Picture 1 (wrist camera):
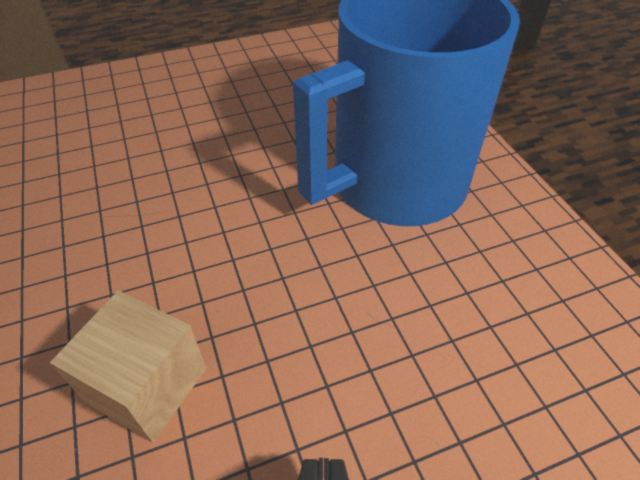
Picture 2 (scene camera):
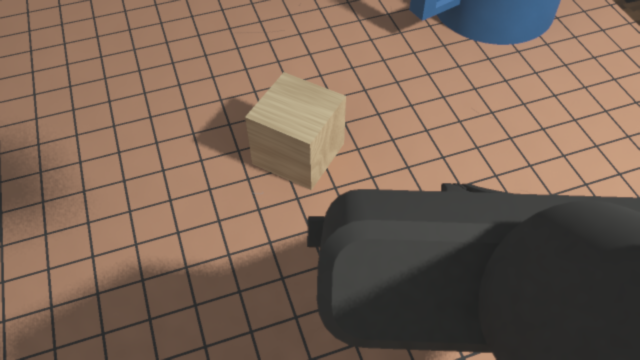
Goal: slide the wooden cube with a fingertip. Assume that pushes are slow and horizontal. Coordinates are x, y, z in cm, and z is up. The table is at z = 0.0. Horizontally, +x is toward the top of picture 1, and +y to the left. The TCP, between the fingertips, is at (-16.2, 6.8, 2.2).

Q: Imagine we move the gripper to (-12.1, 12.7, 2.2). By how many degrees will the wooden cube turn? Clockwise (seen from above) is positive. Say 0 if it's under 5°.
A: -13

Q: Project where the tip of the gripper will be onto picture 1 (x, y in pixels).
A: (166, 360)

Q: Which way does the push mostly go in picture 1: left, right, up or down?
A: left

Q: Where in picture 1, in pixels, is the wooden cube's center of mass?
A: (135, 365)

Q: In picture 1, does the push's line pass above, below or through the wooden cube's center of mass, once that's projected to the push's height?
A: Above it

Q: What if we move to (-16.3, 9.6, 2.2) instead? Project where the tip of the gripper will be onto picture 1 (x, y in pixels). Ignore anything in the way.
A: (237, 477)

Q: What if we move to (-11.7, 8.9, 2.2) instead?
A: (266, 349)
